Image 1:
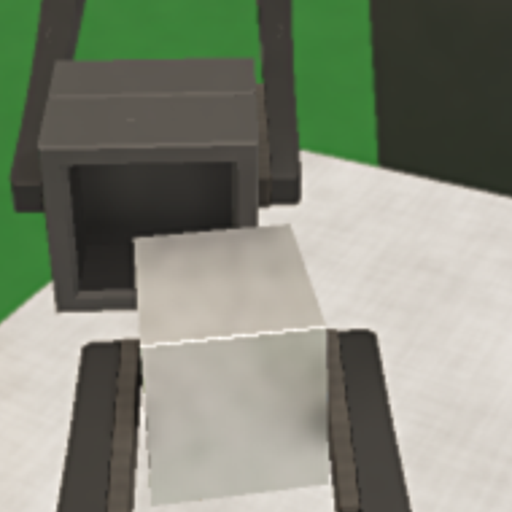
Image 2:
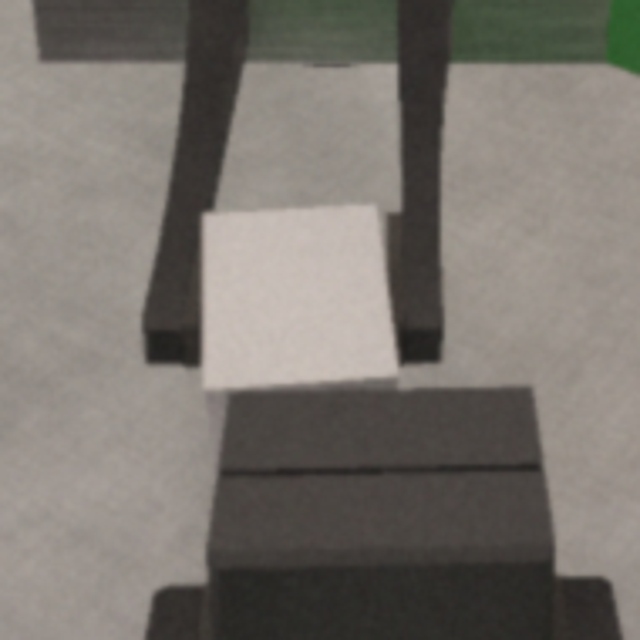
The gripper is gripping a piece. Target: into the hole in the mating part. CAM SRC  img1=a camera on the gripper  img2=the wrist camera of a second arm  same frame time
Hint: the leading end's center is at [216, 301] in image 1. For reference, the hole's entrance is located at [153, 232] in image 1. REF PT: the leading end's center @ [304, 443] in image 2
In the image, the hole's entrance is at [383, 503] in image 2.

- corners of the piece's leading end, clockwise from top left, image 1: [133, 237], [290, 223], [294, 360], [143, 377]
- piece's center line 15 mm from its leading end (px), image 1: [227, 359]
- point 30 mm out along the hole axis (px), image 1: [143, 389]
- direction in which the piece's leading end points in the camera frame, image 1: [-0.15, -0.27, 0.95]
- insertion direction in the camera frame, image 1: [-0.06, -0.49, 0.87]
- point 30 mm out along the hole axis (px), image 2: [383, 338]
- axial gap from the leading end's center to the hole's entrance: 13 mm
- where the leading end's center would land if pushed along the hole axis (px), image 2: [299, 520]
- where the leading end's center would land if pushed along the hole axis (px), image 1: [216, 241]

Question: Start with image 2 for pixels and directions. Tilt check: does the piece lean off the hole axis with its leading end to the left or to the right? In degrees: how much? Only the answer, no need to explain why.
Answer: 6 deg right

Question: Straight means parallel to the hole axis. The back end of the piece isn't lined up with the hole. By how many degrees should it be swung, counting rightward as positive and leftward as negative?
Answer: +6°

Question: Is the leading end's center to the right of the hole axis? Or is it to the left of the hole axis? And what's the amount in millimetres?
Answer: 9 mm left

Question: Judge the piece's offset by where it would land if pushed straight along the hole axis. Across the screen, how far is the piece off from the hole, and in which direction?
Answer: 9 mm to the left

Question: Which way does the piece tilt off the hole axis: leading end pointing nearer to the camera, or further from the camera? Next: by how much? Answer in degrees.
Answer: 13 deg further

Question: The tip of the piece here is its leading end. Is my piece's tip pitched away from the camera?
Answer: Yes.

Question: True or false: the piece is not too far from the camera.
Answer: False

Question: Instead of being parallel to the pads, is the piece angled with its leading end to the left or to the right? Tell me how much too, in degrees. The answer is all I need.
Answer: 5 deg right

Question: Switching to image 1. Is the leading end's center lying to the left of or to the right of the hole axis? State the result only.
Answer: right

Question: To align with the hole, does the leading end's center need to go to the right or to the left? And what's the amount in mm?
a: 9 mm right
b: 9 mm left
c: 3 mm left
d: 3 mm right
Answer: b

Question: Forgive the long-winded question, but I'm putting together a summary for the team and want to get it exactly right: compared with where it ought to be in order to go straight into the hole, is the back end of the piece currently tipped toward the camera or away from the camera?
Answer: Toward

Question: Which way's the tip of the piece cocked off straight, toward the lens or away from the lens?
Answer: Away
